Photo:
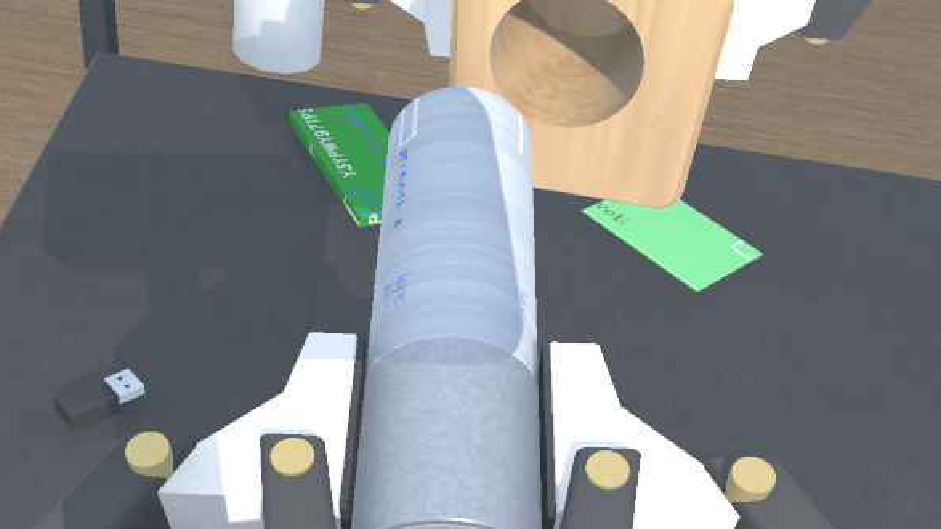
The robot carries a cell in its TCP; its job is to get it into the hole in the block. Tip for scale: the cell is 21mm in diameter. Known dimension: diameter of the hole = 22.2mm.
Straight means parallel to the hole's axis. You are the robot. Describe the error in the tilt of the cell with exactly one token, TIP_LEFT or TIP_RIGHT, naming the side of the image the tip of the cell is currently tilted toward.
TIP_LEFT
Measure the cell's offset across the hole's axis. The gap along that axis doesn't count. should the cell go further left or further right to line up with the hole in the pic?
further right
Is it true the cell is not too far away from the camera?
No
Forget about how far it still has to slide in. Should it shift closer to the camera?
Yes
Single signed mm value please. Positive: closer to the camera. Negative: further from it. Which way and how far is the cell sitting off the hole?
-12.1
